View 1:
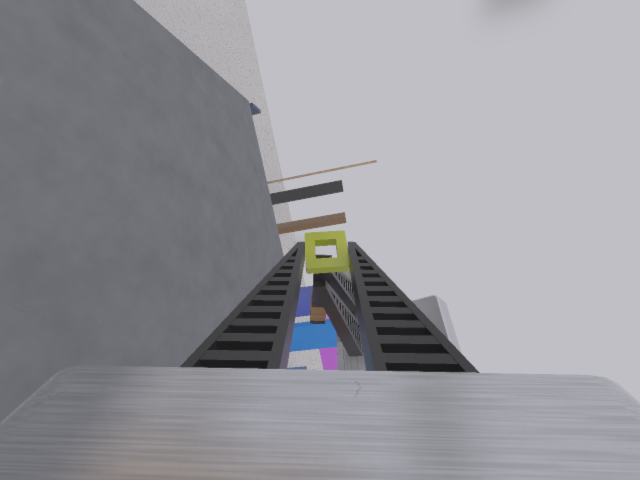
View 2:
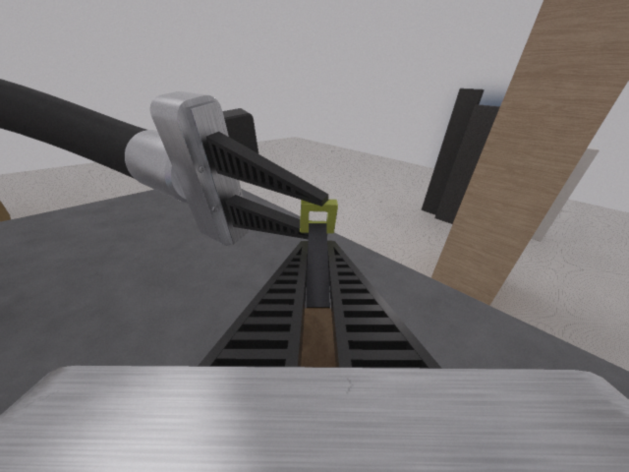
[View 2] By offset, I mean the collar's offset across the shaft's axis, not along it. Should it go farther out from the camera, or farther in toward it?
Farther out from the camera, 1.4 mm.
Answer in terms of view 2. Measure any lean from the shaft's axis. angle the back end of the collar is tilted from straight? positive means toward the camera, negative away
-4°
